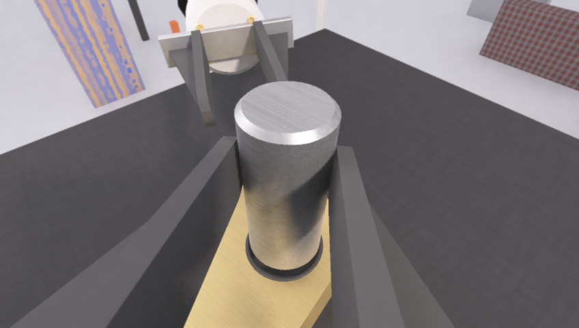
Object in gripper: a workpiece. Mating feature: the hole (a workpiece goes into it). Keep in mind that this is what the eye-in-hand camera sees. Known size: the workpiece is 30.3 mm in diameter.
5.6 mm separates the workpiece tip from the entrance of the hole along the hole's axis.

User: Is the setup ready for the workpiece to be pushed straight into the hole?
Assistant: Not yet. Swing the workpiece's tail end 2° to the near side, pivoting on its tip. Move the workpiece 1.8 mm to the far side. Then push it straight in.
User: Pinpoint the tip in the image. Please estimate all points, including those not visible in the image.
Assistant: x=284, y=239
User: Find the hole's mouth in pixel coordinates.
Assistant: x=284, y=242
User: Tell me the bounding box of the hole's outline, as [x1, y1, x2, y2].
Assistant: [250, 213, 317, 274]
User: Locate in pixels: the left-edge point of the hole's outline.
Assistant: x=250, y=243
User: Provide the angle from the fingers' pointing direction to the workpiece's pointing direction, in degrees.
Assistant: 72
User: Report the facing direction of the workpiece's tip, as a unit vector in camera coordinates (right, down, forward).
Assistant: [-0.02, 0.72, 0.69]
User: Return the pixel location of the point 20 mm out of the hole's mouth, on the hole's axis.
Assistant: x=283, y=217
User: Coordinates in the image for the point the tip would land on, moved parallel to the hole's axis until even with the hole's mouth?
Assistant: x=285, y=245
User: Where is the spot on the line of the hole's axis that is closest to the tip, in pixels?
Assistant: x=284, y=235
